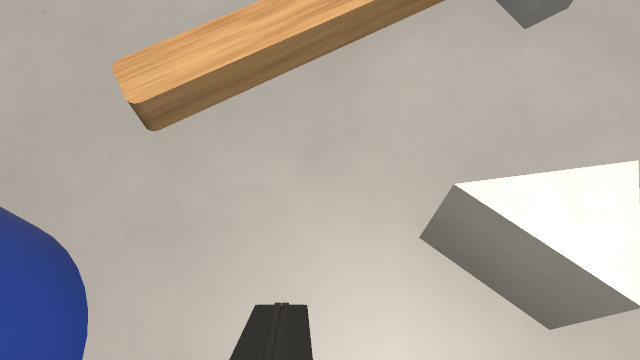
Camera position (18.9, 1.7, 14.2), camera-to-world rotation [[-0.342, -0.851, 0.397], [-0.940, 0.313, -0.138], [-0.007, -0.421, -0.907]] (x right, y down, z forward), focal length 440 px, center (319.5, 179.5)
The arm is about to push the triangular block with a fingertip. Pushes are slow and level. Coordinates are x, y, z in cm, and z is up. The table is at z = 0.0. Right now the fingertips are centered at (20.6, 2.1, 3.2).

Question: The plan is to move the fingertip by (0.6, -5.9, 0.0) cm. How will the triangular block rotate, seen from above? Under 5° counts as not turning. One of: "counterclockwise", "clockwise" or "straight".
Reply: clockwise

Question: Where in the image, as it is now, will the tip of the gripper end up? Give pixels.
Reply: (486, 214)

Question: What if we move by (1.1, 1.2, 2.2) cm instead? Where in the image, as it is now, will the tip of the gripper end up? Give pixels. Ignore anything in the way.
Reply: (199, 267)

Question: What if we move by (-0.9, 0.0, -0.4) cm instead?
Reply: (295, 353)

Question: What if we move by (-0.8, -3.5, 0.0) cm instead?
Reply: (425, 296)

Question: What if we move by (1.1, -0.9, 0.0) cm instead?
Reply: (302, 261)

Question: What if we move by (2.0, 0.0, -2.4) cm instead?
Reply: (269, 265)
